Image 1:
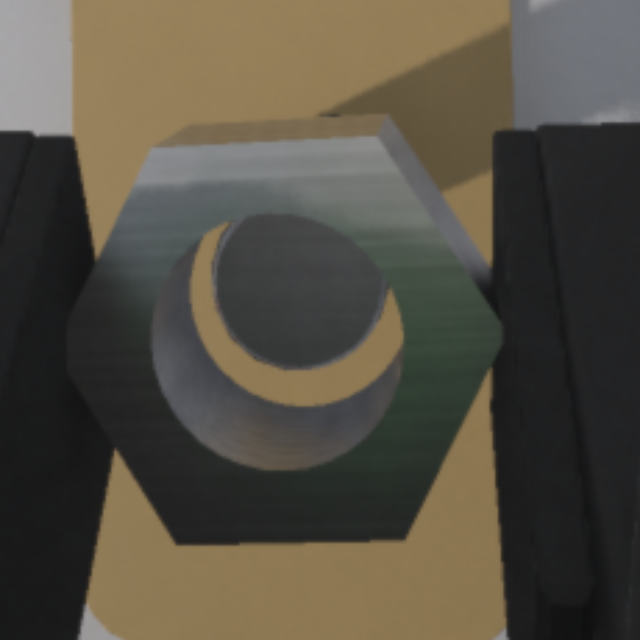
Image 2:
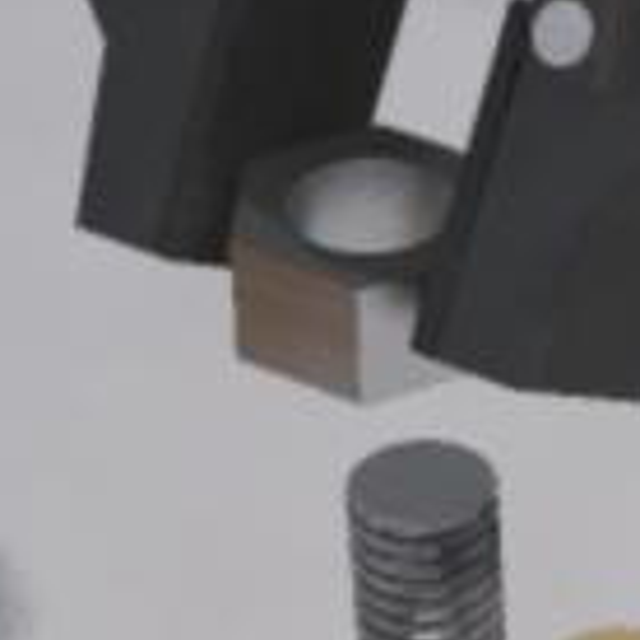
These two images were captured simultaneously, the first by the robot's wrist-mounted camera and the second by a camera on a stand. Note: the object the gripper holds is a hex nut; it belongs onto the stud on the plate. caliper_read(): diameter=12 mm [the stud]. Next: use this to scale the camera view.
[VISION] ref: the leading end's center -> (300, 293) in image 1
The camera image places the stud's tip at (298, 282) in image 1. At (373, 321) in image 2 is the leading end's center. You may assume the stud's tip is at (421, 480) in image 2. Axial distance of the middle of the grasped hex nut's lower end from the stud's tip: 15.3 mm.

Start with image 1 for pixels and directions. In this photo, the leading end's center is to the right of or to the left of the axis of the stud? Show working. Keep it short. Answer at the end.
Leading end at (300, 293), stud at (298, 282)
Gap along the axis ≈ 15.3 mm
Pushed straight on, it lands at (317, 238)
Its miss has a component of 19.2 px to the right
Scale that way ≈ 15.22 px/mm
Offset = 19.2 / 15.22 = 1.3 mm
Answer: Right

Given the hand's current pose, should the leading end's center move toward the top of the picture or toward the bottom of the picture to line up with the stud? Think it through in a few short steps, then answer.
Leading end at (300, 293), stud at (298, 282)
Gap along the axis ≈ 15.3 mm
Pushed straight on, it lands at (317, 238)
Its miss has a component of 44.3 px toward the top of the picture
Scale that way ≈ 15.38 px/mm
Offset = 44.3 / 15.38 = 2.9 mm
Answer: Down

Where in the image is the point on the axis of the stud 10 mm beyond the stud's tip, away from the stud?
(285, 321)

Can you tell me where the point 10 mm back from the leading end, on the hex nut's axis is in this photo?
(276, 340)

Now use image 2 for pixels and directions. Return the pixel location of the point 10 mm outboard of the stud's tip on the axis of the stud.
(414, 369)

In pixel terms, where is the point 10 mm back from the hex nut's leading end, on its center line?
(370, 207)

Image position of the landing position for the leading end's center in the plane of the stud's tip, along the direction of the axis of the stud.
(384, 493)

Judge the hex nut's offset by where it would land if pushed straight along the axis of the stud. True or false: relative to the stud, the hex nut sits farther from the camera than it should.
False
